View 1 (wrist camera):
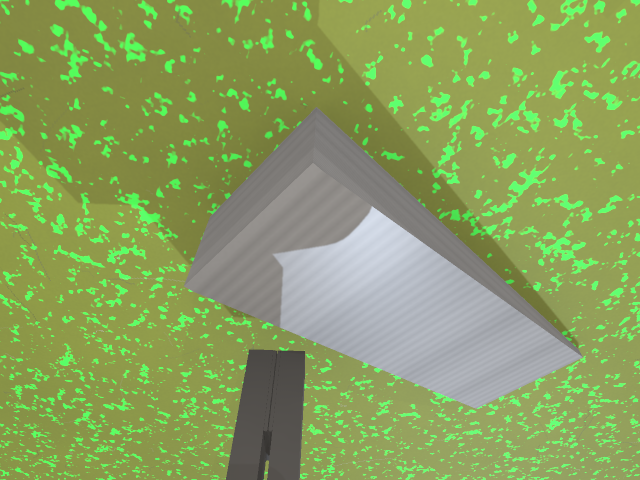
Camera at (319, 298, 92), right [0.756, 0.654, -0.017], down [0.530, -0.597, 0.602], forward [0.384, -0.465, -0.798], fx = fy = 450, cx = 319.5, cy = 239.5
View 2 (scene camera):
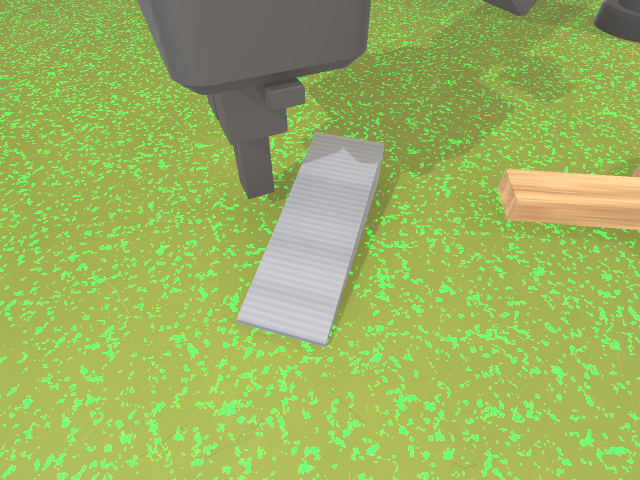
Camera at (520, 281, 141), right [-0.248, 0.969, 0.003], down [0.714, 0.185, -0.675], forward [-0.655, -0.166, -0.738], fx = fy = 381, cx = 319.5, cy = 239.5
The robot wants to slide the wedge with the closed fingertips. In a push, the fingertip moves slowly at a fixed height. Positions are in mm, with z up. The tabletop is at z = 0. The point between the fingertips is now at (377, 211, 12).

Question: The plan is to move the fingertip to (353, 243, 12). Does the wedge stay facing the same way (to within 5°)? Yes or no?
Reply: No

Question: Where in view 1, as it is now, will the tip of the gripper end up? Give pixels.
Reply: (281, 254)

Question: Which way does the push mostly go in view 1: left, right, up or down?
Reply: up

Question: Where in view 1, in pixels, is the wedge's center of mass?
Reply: (382, 284)

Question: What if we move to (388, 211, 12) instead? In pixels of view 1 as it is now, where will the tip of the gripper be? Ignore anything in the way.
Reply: (308, 382)
